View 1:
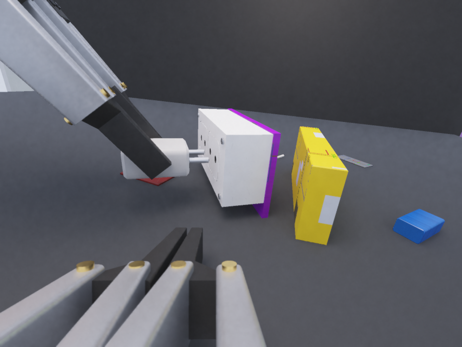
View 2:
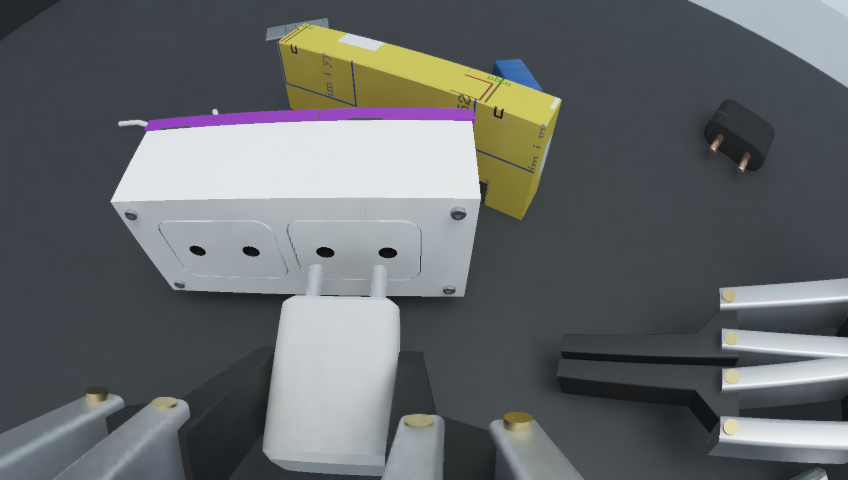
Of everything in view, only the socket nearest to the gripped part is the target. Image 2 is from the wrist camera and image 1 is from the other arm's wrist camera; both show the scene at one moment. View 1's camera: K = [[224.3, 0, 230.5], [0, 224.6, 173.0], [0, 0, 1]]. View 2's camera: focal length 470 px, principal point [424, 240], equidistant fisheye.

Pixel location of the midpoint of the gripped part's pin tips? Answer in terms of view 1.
[206, 155]
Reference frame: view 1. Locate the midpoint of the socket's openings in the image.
[212, 155]
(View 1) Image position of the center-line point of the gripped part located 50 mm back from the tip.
[138, 157]
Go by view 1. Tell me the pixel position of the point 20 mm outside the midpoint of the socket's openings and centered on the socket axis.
[186, 155]
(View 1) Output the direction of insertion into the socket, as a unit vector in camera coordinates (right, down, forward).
[0.96, -0.05, 0.29]
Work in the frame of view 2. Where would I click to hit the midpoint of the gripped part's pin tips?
[347, 267]
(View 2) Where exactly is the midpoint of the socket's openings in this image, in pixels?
[356, 252]
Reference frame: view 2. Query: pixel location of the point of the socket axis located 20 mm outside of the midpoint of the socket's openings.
[351, 311]
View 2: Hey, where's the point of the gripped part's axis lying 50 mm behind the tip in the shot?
[333, 434]
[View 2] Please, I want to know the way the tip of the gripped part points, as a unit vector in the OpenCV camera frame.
[0.00, -0.81, 0.59]
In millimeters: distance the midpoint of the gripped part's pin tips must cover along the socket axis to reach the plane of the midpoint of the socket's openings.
4 mm
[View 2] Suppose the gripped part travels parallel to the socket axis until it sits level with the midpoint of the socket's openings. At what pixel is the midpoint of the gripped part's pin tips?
[349, 254]
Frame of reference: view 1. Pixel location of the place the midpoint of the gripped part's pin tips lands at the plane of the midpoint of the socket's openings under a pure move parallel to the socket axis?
[212, 155]
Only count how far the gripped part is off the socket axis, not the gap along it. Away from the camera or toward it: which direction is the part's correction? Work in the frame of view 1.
Toward the camera.
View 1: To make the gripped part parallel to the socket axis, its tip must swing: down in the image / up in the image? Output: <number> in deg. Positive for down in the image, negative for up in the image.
0
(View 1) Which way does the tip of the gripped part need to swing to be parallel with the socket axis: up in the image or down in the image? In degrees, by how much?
0°
